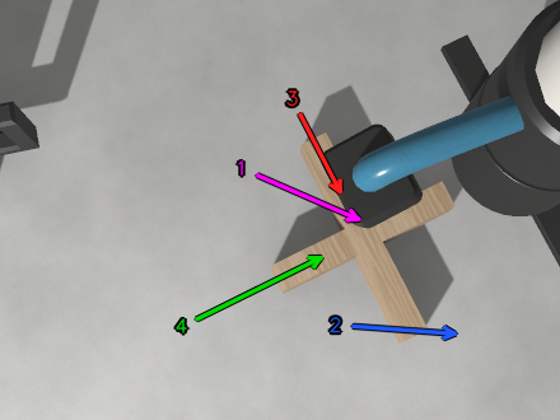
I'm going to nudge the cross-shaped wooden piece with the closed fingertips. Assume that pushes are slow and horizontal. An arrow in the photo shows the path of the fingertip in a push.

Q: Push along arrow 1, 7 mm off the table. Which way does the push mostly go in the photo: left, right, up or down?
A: right

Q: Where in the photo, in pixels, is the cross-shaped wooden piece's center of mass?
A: [362, 237]

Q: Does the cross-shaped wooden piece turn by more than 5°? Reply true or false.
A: true
